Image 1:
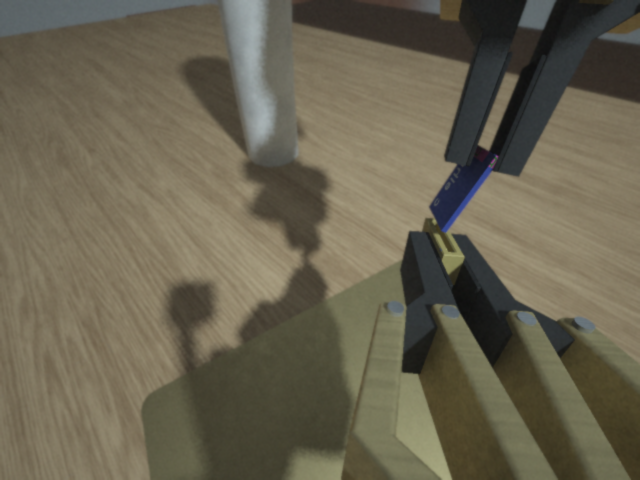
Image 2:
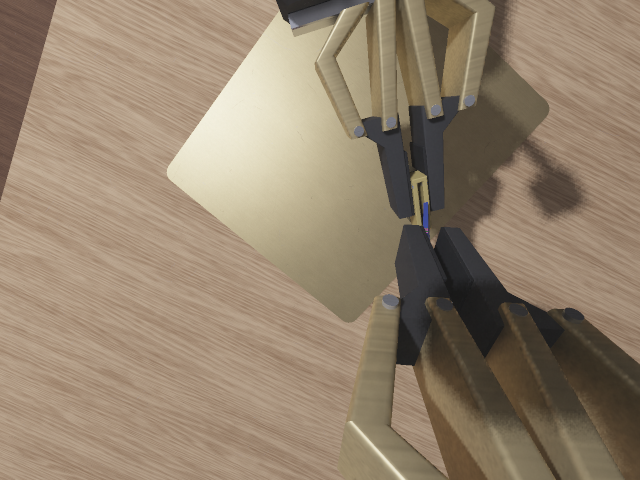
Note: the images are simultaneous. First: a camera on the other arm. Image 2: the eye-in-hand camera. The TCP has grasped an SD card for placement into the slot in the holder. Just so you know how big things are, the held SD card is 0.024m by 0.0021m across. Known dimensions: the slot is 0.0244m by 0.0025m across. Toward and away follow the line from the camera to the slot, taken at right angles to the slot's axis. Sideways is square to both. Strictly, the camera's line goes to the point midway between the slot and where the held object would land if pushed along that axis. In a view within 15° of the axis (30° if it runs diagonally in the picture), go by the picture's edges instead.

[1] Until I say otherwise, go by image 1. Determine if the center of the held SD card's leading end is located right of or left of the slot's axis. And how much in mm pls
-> left, 4.2 mm
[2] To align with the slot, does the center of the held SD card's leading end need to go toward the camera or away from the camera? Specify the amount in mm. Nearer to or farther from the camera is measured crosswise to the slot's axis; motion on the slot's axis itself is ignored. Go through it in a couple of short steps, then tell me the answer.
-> Image 1: leading end at [436, 219], slot at [443, 234]
Image 2: leading end at [427, 223], slot at [422, 205]
Let g be the gap along the axis, d the offset away from image 1's camera, and s the offset to the right in image 1
s ≈ -4.2 mm
In image 1 it looks 5.8 mm out along the axis: 0.89 g + 0.46 d + 0.01 s = 5.8
In image 2 it looks 4.9 mm across the axis (down is positive): 0.84 d + 0.55 s = 4.9
Solving: g = 2.1 mm, d = 8.6 mm
=> toward, 8.6 mm
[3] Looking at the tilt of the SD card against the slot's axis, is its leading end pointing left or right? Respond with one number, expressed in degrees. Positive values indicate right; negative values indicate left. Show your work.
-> Leading end at [436, 219]
30 mm back along its center line: [482, 154]
If it were straight, that would be at [456, 148]
The difference has a component of 26.7 px right
At about 2.91 px/mm, that's 26.7 / 2.91 = 9.2 mm
Its tail end leans asin(9.2 / 30) = 18° that way, so its leading end points left
=> -18
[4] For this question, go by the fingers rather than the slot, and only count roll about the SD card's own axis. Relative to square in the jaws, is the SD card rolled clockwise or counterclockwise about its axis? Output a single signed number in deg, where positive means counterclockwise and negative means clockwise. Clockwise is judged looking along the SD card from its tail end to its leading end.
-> 15
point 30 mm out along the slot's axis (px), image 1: [465, 161]
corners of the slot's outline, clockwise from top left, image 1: [432, 220], [438, 220], [455, 251], [448, 251]
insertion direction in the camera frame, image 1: [-0.03, 0.84, 0.53]
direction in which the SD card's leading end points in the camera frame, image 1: [-0.37, 0.78, 0.50]
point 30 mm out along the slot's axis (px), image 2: [446, 227]
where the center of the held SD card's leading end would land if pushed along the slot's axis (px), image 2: [425, 221]
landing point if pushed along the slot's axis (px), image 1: [435, 223]
